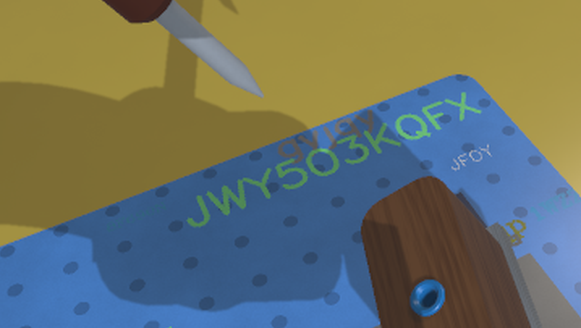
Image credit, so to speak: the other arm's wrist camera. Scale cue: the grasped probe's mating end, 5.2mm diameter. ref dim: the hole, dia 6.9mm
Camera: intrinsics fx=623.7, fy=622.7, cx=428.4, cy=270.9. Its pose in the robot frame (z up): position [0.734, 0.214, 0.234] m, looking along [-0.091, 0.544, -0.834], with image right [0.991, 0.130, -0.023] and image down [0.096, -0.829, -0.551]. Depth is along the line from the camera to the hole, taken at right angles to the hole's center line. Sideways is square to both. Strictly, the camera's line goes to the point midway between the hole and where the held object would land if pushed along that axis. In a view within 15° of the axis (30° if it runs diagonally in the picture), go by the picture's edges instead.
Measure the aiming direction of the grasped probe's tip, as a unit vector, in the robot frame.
[0.45, 0.17, -0.88]

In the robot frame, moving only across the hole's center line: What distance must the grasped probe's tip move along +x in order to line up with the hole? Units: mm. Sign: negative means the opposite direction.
-3

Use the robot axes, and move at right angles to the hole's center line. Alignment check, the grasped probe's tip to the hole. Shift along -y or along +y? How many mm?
-y, 15 mm

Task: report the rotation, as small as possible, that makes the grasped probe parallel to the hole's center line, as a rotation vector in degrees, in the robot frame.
[0, 0, 0]

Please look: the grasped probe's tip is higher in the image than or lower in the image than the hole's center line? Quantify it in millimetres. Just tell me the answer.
Higher, 14 mm

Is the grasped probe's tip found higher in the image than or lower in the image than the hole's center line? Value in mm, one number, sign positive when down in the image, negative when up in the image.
-14

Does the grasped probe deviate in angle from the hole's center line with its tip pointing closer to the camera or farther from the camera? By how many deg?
0 degrees

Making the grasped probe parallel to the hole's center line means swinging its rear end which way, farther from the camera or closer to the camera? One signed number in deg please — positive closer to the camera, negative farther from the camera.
0
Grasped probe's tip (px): [262, 96]
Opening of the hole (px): [425, 296]
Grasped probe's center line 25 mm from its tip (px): [173, 17]
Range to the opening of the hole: 20.3 cm
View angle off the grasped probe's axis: 60 degrees
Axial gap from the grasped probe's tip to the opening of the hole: 85 mm
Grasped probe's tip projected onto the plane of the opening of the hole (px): [439, 252]
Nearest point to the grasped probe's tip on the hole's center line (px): [236, 156]
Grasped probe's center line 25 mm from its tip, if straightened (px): [173, 17]
